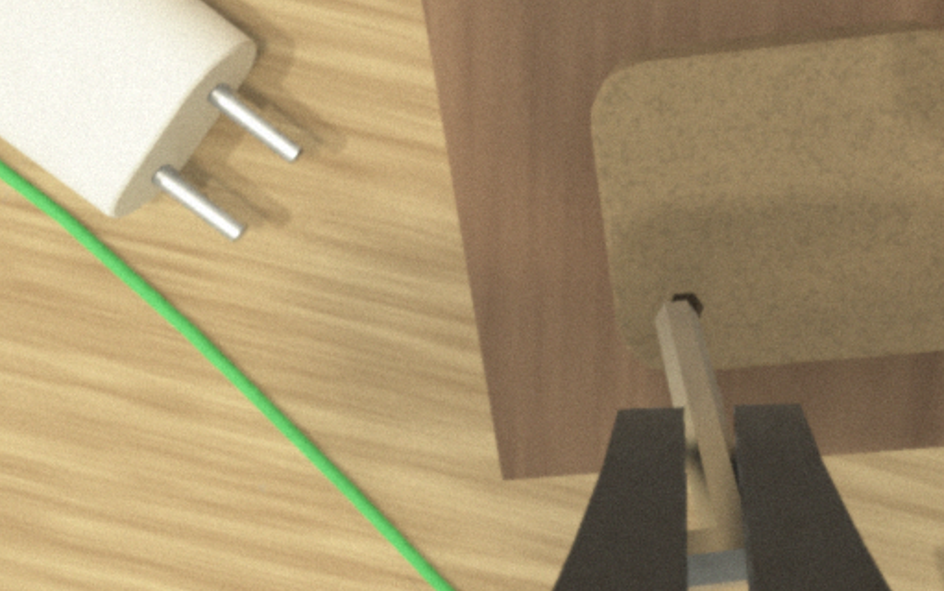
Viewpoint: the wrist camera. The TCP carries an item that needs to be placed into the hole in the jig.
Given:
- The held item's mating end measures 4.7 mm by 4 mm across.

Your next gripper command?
Swing the item's rear end 9° left and 12° towards the camera, pivoting on its leading end. Roll it 3° counterclockwise, as seen from its rear end. Move the item 1.1 mm right and 7.3 mm away from the camera. Then guide it straight in.
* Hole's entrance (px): [685, 308]
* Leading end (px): [675, 315]
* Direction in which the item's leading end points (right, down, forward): [-0.10, -0.43, 0.90]
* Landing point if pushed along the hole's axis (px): [677, 255]
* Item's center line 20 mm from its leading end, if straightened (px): [673, 404]
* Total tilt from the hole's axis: 15°
